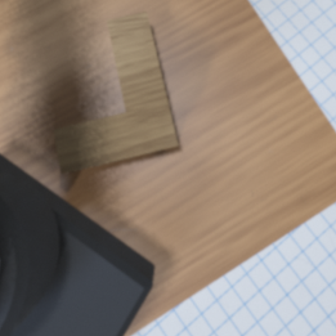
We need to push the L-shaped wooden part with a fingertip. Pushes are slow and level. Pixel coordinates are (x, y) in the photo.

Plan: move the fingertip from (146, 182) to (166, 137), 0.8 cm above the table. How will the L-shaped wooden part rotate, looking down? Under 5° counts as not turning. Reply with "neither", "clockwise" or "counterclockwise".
counterclockwise

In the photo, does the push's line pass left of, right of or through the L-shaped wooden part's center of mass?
Right of it

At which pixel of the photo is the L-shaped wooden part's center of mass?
(127, 103)

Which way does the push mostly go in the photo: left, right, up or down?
up
